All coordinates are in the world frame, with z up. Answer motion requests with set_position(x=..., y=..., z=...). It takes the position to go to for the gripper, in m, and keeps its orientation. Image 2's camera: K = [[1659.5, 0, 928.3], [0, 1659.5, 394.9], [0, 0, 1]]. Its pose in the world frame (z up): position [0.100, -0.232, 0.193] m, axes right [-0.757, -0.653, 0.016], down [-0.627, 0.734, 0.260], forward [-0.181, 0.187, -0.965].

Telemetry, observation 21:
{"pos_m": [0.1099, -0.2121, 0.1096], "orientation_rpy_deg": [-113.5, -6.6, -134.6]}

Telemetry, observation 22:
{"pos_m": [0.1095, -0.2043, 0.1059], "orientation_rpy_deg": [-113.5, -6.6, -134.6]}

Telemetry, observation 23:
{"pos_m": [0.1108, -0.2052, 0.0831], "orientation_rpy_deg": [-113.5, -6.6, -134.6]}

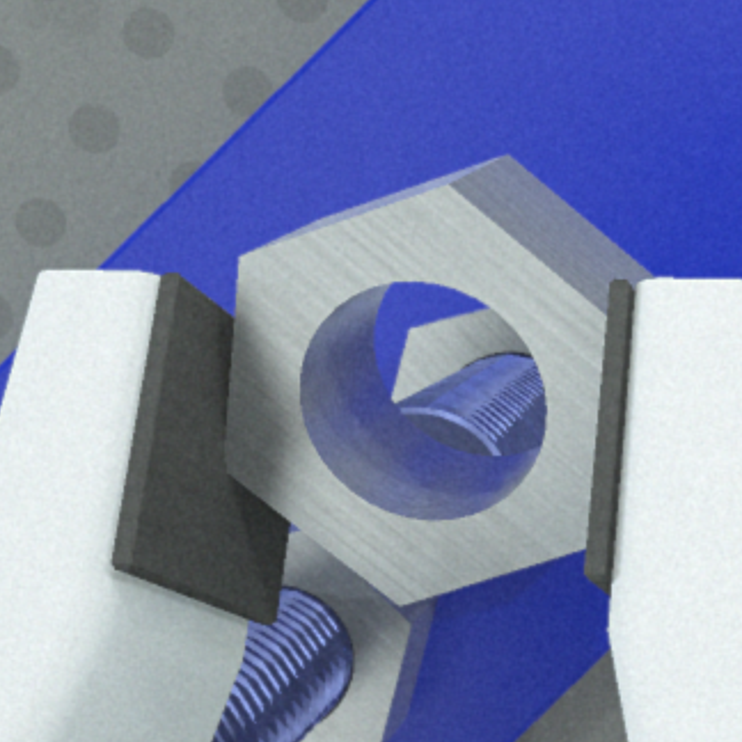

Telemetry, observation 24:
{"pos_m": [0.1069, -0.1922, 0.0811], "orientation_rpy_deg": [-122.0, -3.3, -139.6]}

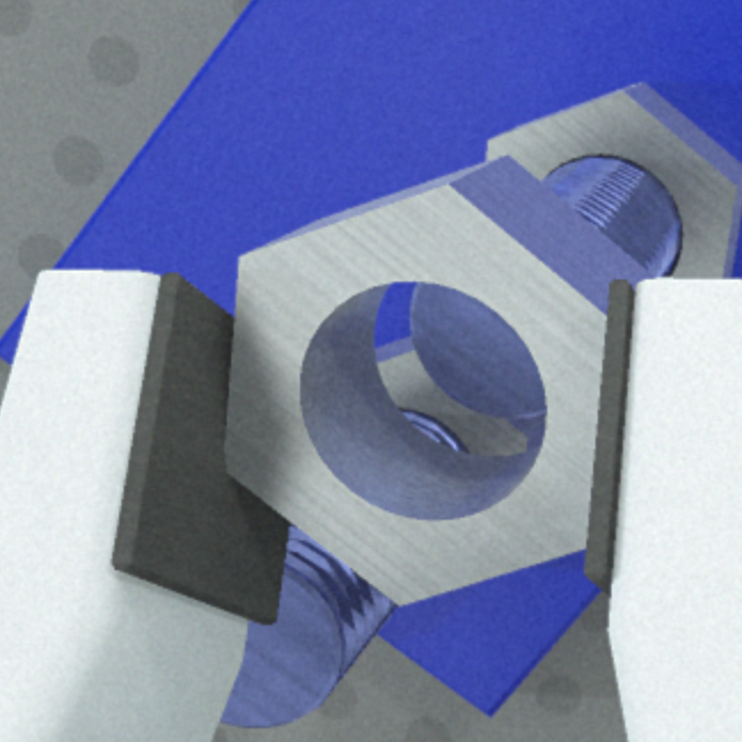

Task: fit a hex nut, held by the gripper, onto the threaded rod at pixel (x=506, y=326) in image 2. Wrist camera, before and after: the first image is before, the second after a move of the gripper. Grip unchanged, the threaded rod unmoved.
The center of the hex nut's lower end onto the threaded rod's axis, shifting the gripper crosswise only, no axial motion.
set_position(x=0.1071, y=-0.1921, z=0.0811)
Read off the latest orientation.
[-122.0, -3.3, -139.6]
